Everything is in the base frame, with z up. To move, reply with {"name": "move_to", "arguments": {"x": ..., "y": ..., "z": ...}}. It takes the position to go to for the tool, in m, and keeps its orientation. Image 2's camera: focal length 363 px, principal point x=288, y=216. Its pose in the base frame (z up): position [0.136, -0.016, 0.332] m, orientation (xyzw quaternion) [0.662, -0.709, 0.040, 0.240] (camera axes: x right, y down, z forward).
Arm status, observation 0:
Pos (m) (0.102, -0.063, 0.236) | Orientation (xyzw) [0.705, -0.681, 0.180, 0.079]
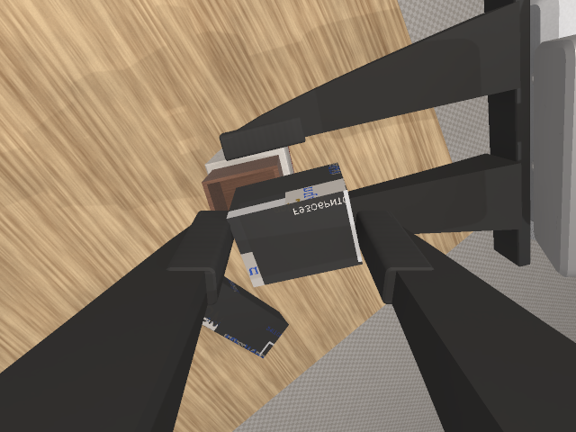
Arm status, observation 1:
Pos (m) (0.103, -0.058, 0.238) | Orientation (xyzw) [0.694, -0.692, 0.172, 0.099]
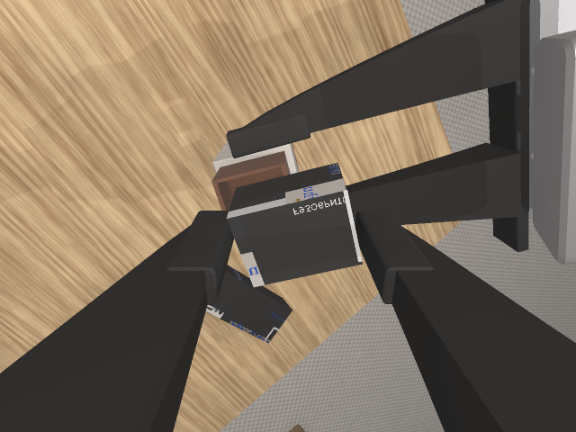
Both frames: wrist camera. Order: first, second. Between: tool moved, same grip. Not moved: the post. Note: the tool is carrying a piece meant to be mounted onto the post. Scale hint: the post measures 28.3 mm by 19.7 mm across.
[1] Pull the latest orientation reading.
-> [0.694, -0.692, 0.172, 0.099]
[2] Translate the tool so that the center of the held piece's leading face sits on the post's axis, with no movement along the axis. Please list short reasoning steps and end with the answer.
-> Now at (0.103, -0.058, 0.238)
Move by (-0.003, 0.013, -0.006)
x: 0.103 - 0.003 = 0.100
y: -0.058 + 0.013 = -0.045
z: 0.238 - 0.006 = 0.232
Final answer: {"name": "move_to", "arguments": {"x": 0.100, "y": -0.045, "z": 0.232}}
